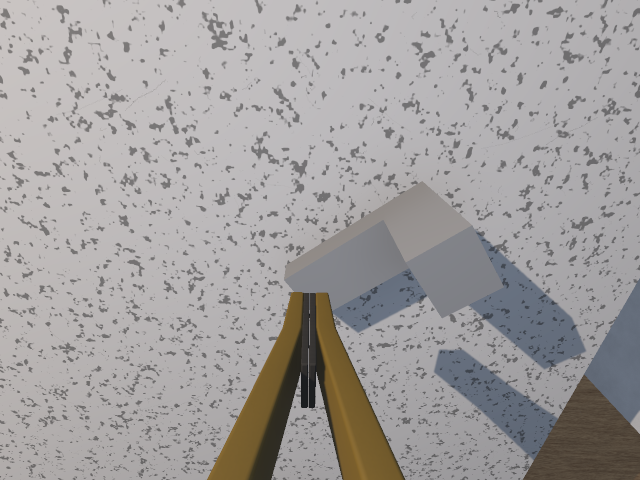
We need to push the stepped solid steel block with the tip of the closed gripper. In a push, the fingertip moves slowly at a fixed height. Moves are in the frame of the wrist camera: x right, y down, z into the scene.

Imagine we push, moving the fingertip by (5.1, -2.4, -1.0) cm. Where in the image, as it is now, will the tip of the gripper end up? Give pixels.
(428, 260)

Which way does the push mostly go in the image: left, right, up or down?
right

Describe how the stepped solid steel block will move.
It slides, and turns clockwise by about 25° (seen from above).

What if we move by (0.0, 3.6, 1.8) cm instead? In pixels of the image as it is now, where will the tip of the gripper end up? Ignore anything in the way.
(310, 374)
